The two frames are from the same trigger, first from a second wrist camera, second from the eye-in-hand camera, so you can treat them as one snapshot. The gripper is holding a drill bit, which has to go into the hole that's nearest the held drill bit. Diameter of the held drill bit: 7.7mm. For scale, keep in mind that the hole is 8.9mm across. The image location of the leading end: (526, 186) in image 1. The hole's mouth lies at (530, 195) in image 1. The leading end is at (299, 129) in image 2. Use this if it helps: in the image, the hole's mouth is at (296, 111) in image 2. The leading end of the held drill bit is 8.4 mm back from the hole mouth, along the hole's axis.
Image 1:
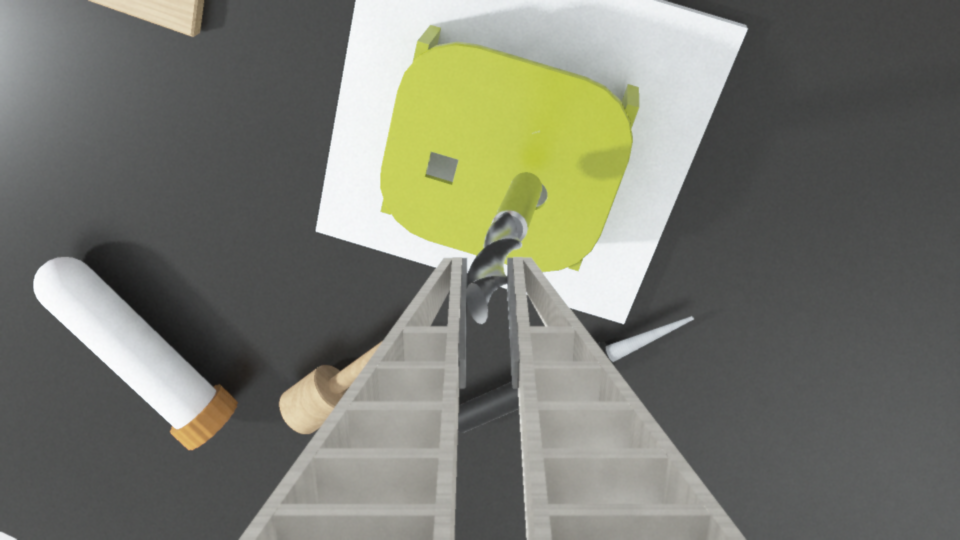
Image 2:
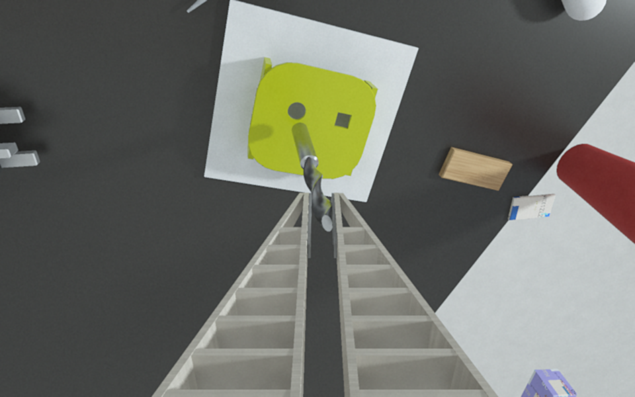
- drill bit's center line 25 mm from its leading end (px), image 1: (513, 218)
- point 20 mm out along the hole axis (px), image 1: (521, 230)
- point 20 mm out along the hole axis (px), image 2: (301, 124)
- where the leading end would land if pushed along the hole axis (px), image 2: (297, 123)
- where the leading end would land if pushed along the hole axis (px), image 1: (530, 172)

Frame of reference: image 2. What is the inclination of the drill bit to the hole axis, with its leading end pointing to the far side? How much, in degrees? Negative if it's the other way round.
-8

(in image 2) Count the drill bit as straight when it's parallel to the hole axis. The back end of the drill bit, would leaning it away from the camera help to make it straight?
No

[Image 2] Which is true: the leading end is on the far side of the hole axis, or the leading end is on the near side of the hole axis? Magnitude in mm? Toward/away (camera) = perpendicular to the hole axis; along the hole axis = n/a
5.9 mm to the far side

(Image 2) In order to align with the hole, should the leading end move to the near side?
yes

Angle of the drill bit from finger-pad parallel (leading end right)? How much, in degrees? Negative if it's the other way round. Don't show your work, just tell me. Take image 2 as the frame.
-10

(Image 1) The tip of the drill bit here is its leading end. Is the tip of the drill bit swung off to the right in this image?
Yes.

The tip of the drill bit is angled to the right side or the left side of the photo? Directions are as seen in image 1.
It is angled to the right side.
